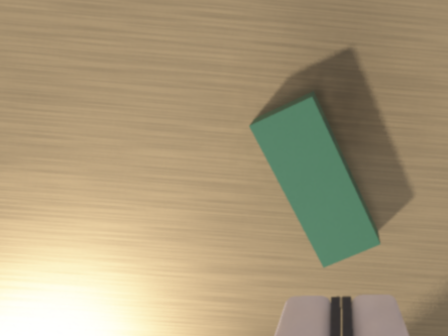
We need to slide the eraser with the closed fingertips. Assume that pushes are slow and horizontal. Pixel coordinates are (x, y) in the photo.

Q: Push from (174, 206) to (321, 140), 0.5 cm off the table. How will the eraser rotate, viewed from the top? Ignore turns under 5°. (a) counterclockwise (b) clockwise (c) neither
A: b
